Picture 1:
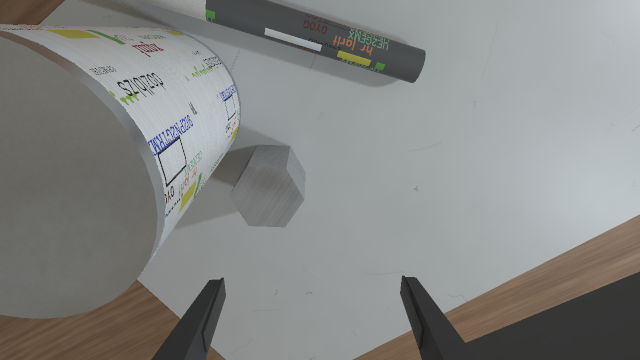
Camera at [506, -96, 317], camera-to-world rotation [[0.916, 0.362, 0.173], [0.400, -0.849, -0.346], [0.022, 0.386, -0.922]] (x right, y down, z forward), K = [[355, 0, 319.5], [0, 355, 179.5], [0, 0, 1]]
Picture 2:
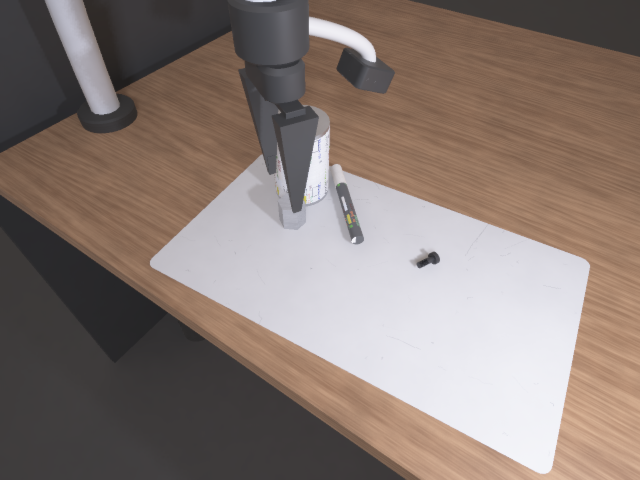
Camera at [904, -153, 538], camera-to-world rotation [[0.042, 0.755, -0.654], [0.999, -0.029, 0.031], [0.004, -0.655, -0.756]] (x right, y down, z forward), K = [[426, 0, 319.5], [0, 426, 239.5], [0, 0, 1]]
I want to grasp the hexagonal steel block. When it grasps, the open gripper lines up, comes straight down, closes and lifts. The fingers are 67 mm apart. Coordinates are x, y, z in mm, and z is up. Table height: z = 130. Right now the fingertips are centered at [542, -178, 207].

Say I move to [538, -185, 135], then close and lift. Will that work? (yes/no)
no

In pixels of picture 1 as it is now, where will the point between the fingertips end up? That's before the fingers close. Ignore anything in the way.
[302, 209]

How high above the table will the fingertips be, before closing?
5 mm

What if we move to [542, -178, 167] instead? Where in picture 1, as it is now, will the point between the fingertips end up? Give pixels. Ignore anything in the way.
[312, 231]

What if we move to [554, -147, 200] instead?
[375, 222]

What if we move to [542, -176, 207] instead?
[315, 281]
